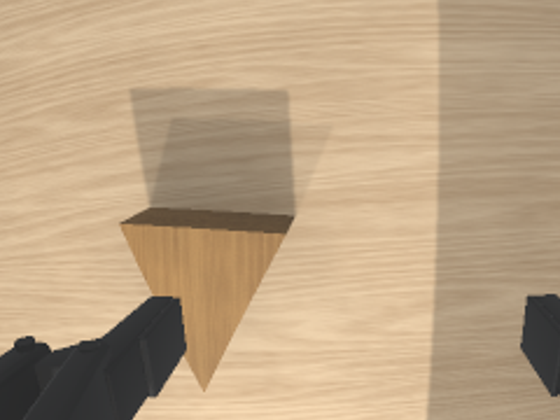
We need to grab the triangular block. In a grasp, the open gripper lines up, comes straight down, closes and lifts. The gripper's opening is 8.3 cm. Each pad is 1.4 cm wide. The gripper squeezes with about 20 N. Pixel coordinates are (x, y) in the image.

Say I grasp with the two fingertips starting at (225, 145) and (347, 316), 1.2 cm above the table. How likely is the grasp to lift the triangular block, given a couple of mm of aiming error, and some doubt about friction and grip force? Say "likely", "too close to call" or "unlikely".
too close to call
